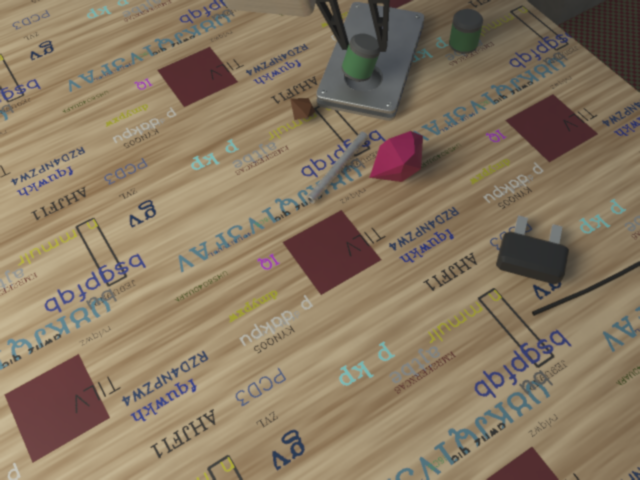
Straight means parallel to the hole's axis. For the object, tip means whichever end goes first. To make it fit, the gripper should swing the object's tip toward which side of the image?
Right
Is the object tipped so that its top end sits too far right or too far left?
right
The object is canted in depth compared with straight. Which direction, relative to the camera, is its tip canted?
Toward the camera
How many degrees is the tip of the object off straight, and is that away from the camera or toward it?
8°, toward the camera
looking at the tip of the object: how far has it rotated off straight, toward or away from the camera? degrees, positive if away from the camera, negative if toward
-8°
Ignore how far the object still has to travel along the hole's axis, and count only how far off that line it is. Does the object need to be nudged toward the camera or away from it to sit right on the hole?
Away from it
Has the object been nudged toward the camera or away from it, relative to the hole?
Toward it
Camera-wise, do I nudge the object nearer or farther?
farther
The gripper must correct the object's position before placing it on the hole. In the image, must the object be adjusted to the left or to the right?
To the right
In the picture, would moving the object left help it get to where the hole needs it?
No
